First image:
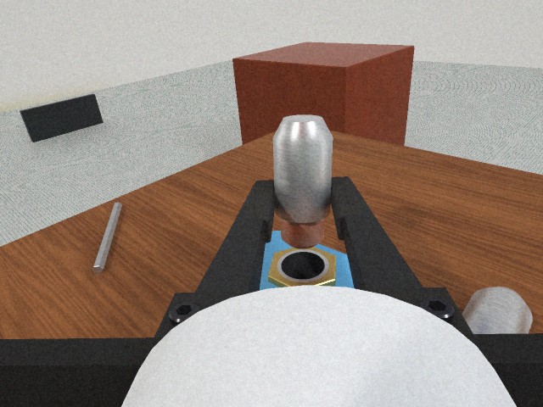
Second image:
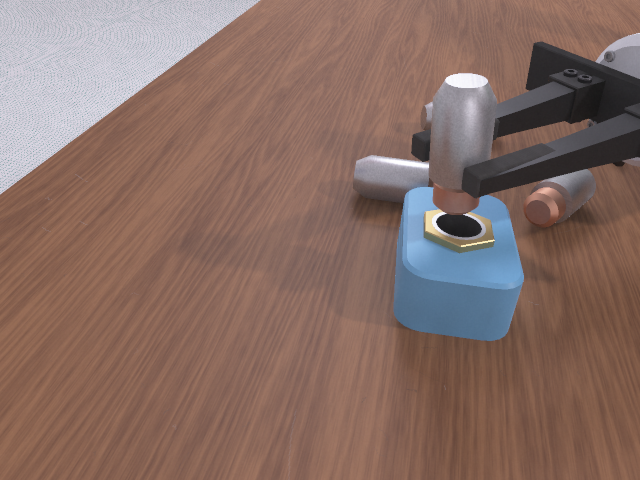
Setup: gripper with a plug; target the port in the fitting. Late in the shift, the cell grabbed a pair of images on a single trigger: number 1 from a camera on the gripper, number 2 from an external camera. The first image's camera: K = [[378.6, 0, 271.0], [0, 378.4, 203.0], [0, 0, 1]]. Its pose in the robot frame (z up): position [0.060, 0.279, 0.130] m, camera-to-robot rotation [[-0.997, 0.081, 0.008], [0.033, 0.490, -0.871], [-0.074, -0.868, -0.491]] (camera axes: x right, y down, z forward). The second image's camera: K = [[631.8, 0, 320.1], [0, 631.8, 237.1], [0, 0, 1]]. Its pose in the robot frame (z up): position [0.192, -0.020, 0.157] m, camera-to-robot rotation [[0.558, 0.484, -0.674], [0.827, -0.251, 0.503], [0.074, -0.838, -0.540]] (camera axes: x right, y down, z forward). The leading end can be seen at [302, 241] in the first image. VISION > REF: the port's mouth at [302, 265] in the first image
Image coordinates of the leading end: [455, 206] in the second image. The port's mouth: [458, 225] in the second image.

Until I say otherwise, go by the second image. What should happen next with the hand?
Swing the plug's top 6.1° right and 3.1° away from the camera, pivoting on its leading end. Move the plug 3 mm right and 3 mm away from the camera. Then push it straight in.
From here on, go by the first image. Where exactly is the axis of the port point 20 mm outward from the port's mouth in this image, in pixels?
[301, 224]
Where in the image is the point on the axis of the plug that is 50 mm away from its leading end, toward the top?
[302, 120]
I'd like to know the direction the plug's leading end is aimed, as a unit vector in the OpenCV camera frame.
[0.03, 0.92, 0.39]
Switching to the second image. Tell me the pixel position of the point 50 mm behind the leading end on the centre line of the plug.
[466, 82]
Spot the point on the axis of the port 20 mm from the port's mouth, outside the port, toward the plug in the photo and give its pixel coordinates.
[468, 180]
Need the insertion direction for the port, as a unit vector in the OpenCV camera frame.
[-0.07, 0.84, 0.54]
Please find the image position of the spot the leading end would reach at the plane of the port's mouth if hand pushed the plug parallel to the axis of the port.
[450, 226]
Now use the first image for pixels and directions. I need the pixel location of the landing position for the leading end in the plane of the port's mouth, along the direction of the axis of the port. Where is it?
[303, 259]
